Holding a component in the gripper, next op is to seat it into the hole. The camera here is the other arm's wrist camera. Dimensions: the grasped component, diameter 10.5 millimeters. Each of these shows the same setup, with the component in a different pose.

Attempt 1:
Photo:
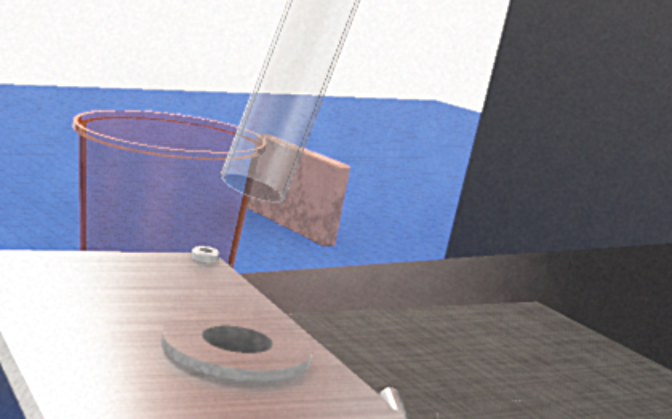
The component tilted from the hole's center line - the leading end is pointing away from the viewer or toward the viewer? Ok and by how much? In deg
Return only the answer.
28° toward
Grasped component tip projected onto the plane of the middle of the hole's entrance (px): (229, 343)
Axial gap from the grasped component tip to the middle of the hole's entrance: 26 mm

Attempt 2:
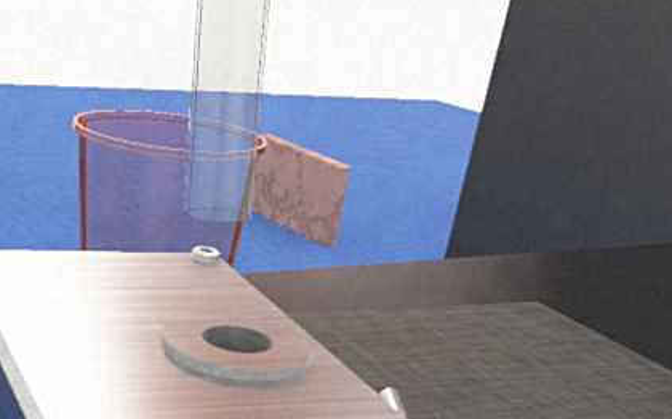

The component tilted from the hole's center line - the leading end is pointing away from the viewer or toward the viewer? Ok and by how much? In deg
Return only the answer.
3° toward
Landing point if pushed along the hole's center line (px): (200, 337)
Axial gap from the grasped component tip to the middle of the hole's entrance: 20 mm

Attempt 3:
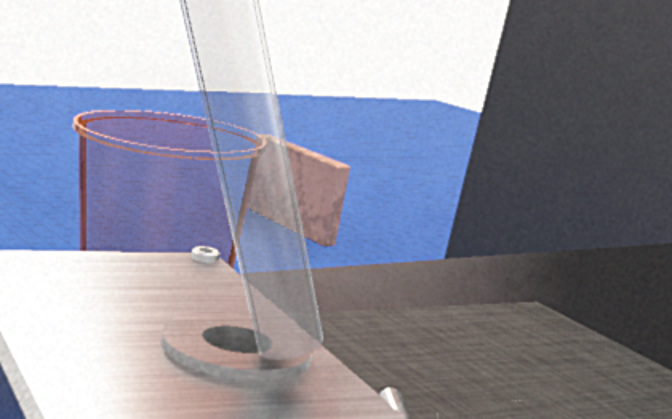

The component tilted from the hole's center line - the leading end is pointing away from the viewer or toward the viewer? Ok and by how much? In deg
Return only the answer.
4° away
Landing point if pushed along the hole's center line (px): (288, 358)
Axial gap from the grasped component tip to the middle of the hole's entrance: 3 mm

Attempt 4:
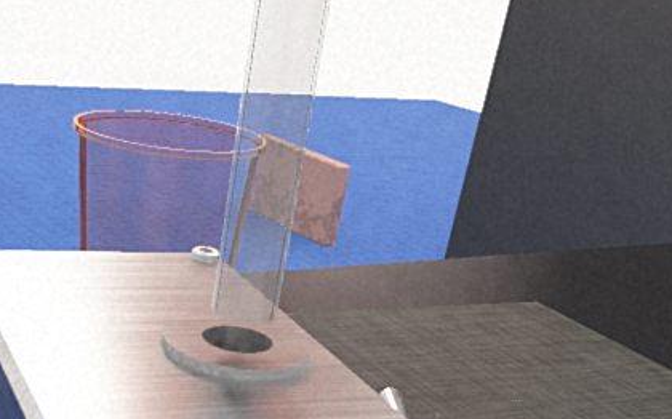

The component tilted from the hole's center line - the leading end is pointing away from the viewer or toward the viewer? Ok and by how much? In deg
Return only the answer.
0°
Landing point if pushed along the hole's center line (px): (239, 344)
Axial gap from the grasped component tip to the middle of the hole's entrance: 5 mm

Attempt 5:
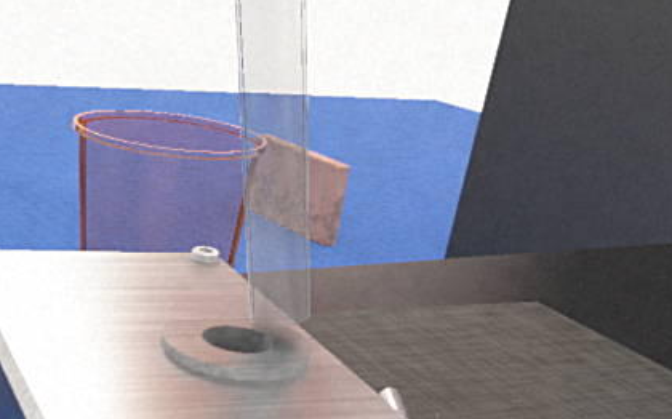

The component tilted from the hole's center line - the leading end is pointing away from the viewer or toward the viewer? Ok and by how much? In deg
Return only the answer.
4° away
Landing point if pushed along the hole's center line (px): (278, 327)
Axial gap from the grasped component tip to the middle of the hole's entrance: 2 mm
